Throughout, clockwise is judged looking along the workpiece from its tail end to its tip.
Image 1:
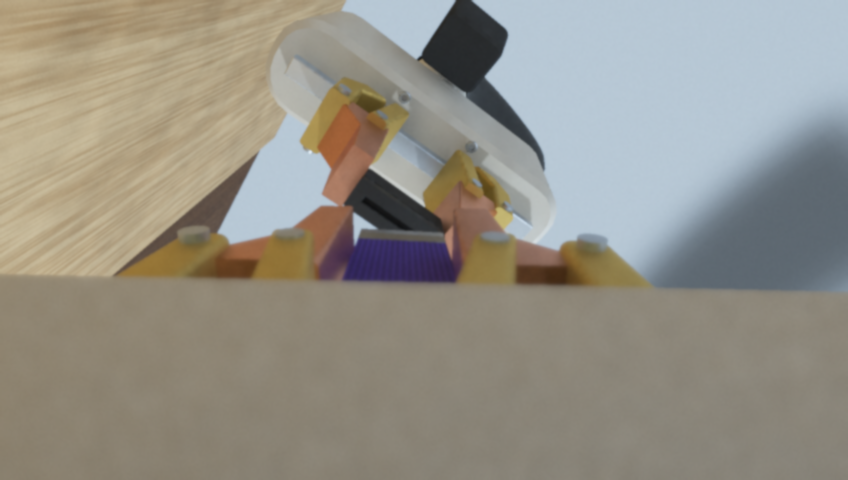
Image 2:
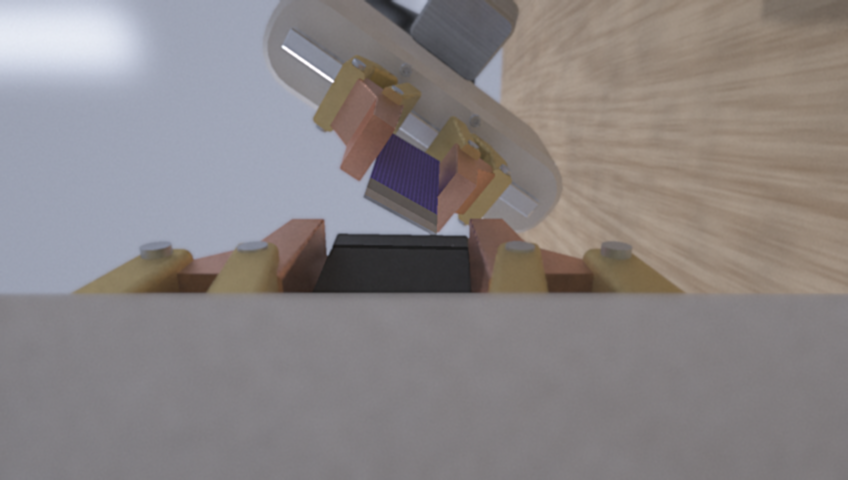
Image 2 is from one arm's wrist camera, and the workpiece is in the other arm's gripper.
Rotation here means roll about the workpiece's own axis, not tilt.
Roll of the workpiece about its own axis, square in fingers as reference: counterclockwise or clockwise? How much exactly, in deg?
clockwise, 3°

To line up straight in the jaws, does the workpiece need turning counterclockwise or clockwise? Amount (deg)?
counterclockwise, 3°
